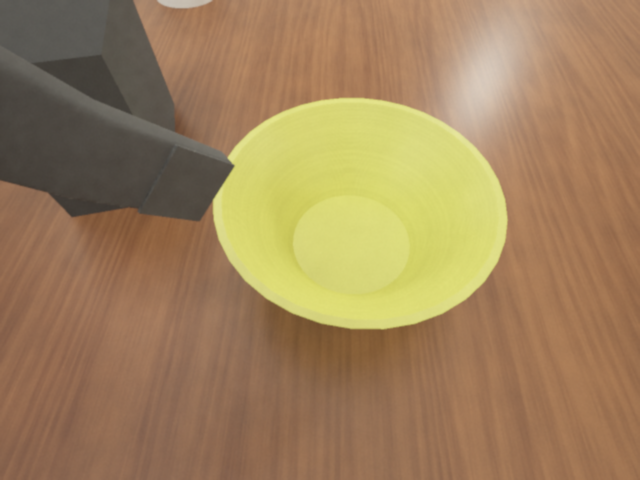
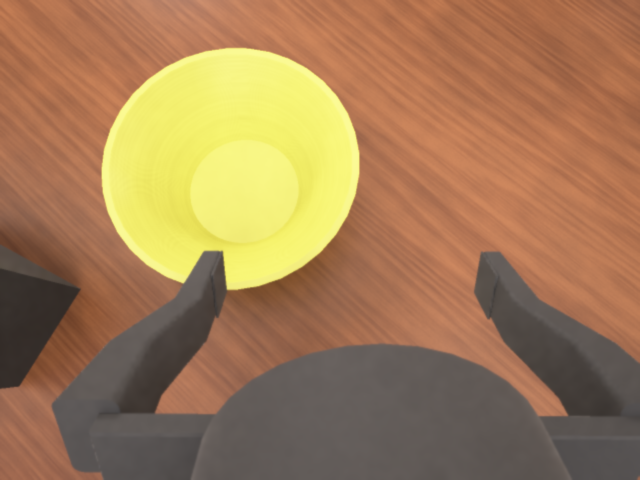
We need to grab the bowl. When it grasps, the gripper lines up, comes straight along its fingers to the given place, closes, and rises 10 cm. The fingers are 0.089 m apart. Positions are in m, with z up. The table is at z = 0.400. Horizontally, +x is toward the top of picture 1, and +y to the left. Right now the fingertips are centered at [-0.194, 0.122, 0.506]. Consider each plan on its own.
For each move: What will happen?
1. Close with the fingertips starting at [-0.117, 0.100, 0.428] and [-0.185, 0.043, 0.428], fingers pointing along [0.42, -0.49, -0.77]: It swings in the fingers, since they grip too far from its center of mass.
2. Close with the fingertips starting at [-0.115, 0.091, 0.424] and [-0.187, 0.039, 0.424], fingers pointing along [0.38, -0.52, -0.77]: It swings in the fingers, since they grip too far from its center of mass.
